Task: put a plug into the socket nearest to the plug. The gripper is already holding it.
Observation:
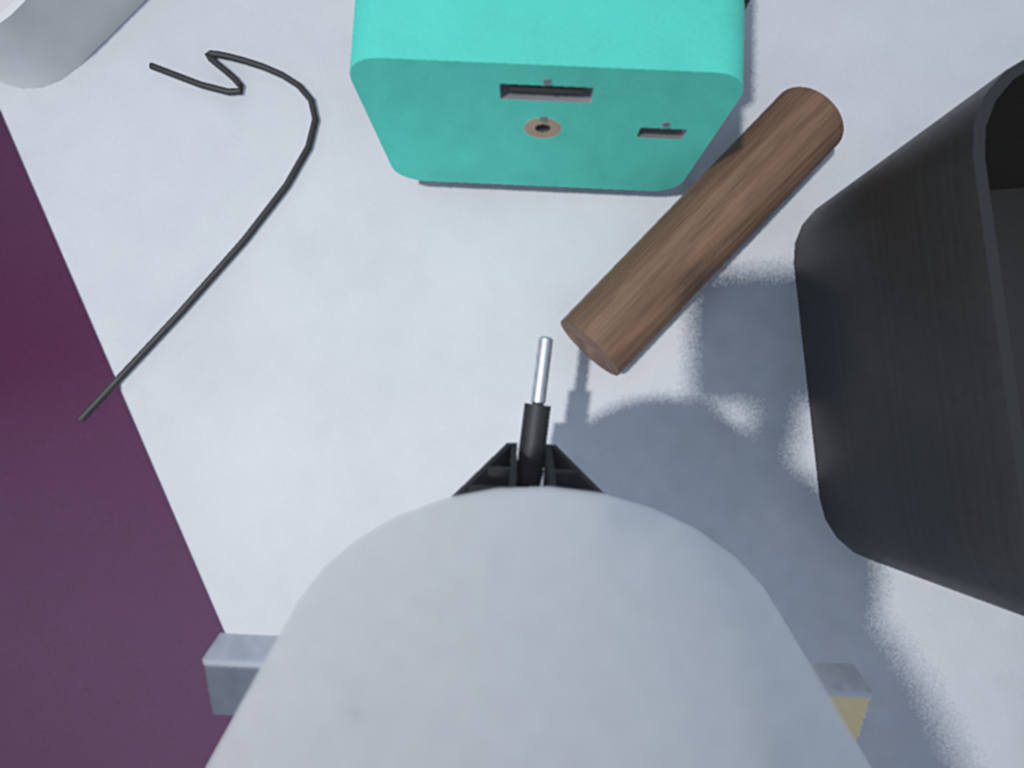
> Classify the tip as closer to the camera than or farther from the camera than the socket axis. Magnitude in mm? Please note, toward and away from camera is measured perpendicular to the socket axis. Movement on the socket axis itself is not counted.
1 mm farther
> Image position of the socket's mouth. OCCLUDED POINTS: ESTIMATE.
(542, 128)
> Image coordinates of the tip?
(546, 337)
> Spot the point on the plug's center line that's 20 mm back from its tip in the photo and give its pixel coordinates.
(536, 411)
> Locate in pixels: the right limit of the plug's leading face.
(551, 337)
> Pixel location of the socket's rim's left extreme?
(534, 128)
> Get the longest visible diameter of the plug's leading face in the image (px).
10
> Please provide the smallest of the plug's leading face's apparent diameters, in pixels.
1
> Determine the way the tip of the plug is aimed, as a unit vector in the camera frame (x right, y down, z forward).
[0.12, -0.99, 0.03]
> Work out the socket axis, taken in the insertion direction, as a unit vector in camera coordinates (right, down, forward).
[0.05, -1.00, 0.08]
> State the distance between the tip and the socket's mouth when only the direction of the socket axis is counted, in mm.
58
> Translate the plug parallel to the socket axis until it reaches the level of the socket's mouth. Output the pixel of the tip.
(555, 129)
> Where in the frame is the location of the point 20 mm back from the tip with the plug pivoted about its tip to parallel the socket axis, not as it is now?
(542, 412)
